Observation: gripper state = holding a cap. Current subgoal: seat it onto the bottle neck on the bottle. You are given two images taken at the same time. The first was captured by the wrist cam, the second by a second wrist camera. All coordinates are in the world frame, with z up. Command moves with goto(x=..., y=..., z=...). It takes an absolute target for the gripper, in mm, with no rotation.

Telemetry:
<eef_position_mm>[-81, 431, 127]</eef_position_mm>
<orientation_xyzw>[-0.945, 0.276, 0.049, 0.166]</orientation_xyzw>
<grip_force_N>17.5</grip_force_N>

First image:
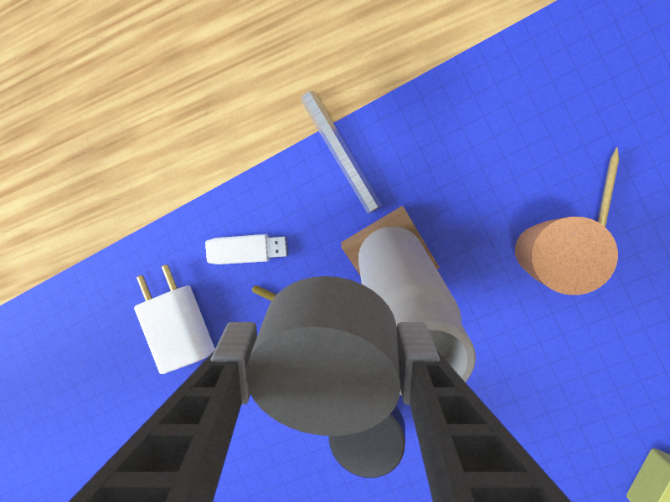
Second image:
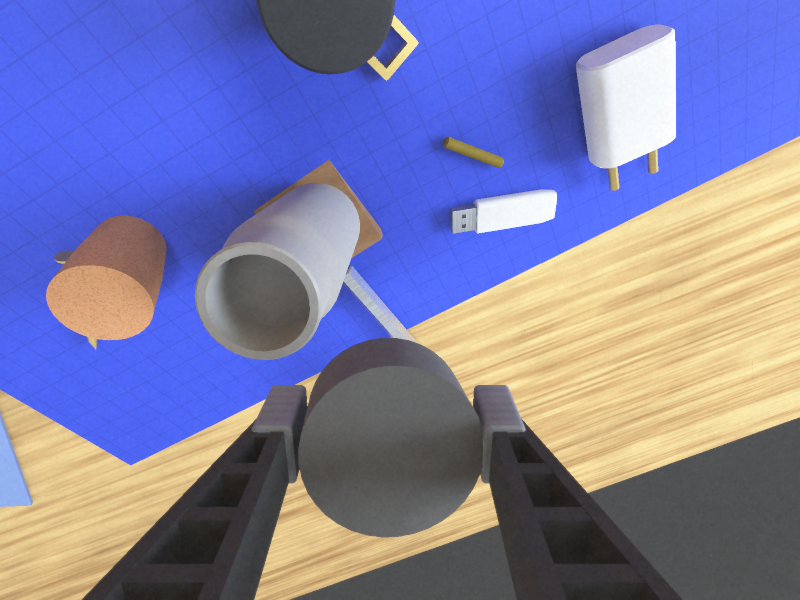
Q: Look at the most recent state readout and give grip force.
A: 17.5 N
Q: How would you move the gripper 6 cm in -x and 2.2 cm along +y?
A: goto(x=-141, y=453, z=127)
